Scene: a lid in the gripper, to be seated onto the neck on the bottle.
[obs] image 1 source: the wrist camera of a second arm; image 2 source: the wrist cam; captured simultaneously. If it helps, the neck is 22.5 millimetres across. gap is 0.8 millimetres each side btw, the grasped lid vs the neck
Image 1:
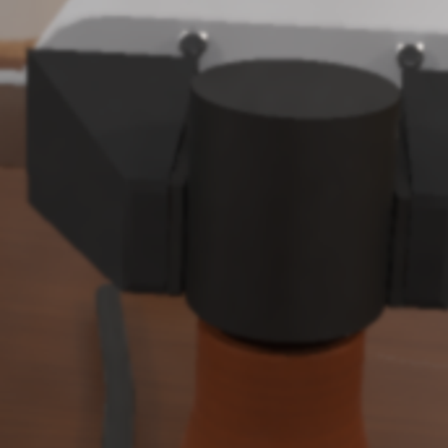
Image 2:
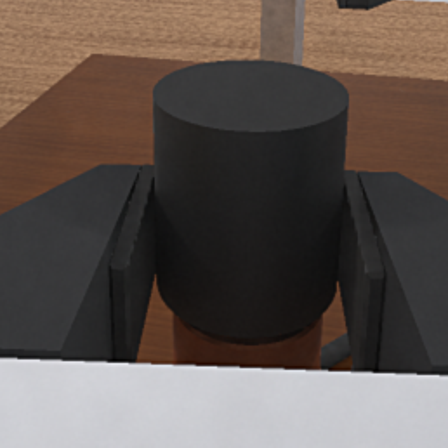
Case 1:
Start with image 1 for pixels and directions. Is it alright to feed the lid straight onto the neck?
Yes. It's lined up and straight, so guide it straight on.
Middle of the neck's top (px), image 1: (282, 319)
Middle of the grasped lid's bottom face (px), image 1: (285, 299)
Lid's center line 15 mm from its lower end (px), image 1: (290, 193)
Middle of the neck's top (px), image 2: (247, 294)
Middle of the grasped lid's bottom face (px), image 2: (246, 277)
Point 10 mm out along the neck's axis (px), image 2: (249, 235)
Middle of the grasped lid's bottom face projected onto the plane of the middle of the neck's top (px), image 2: (246, 293)
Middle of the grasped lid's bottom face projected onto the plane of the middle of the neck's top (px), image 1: (284, 319)
